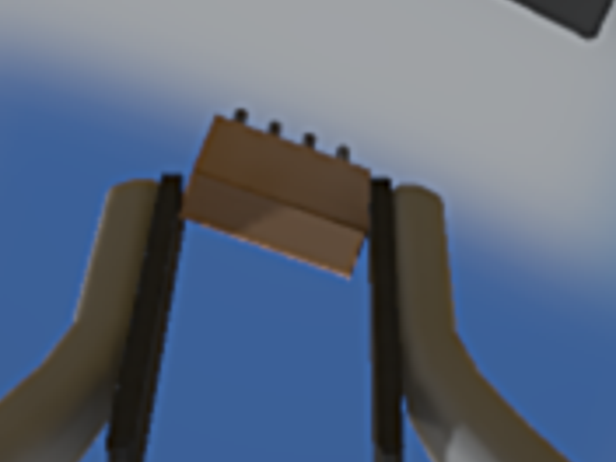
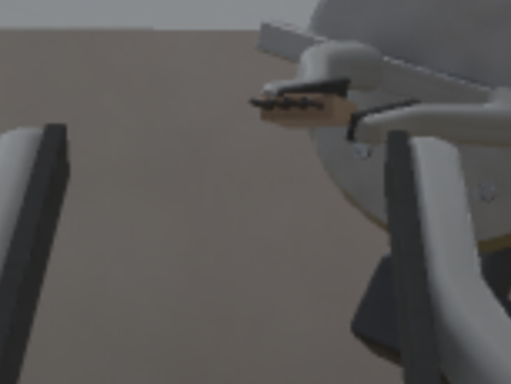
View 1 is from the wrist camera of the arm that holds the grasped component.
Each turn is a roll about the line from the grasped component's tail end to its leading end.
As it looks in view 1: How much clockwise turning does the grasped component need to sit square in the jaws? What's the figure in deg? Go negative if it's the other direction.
-18.8

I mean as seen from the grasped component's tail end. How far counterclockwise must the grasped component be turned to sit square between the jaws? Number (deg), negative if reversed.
18.8

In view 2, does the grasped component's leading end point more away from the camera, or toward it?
Toward
